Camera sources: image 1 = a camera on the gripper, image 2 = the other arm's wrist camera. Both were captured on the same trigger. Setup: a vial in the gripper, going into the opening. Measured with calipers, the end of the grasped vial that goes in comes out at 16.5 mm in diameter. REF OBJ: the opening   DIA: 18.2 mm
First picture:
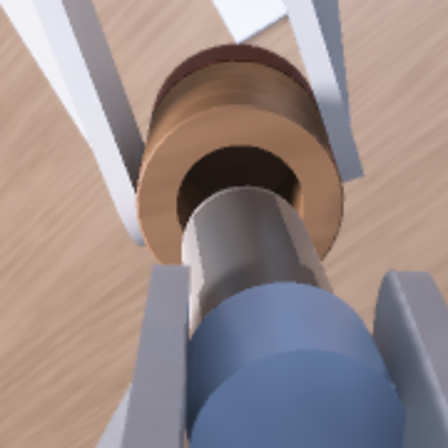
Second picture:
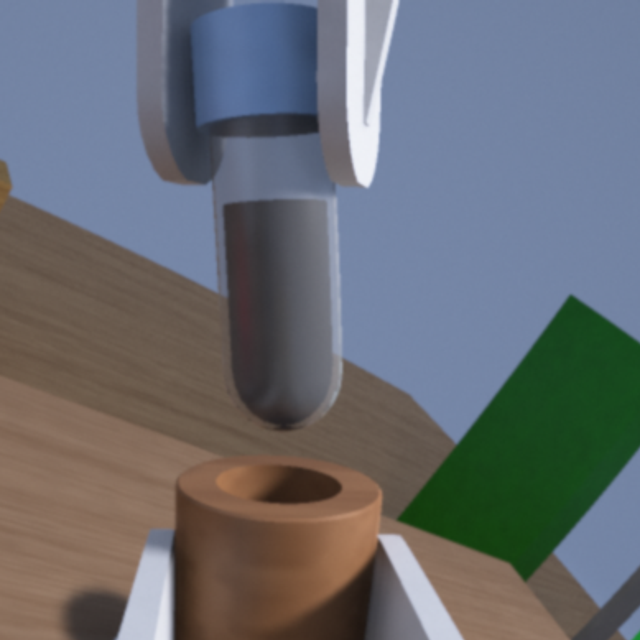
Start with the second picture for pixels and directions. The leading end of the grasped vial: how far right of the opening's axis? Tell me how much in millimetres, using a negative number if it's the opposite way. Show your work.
Tip at (284, 428), opening at (279, 482)
Gap along the axis ≈ 7.9 mm
Pushed straight in, it lands at (281, 482)
Its miss has a component of 2.1 px right
Scale that way ≈ 6.96 px/mm
Offset = 2.1 / 6.96 = 0.3 mm
Answer: 0.3
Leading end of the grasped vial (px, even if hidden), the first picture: (239, 228)
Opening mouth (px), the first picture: (240, 206)
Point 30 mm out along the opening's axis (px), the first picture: (245, 297)
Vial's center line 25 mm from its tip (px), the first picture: (260, 303)
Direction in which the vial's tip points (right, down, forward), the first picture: [-0.07, -0.32, 0.95]
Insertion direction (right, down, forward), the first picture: [0.01, -0.34, 0.94]
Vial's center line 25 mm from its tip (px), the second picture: (277, 249)
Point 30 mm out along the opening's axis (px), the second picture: (289, 270)
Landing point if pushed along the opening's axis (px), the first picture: (238, 207)
